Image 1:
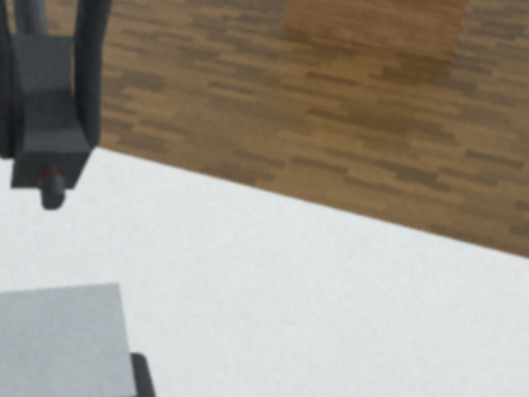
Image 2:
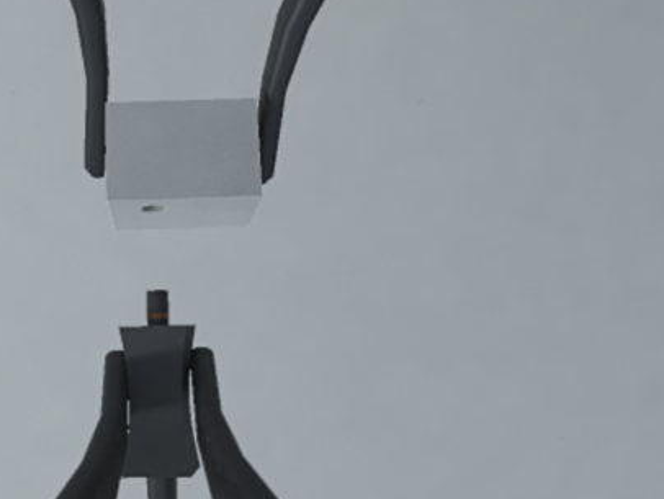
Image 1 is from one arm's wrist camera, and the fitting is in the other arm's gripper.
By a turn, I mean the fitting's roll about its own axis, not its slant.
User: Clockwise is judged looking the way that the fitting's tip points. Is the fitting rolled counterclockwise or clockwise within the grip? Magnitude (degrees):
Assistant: counterclockwise, 10 degrees
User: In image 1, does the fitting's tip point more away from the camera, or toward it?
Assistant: toward
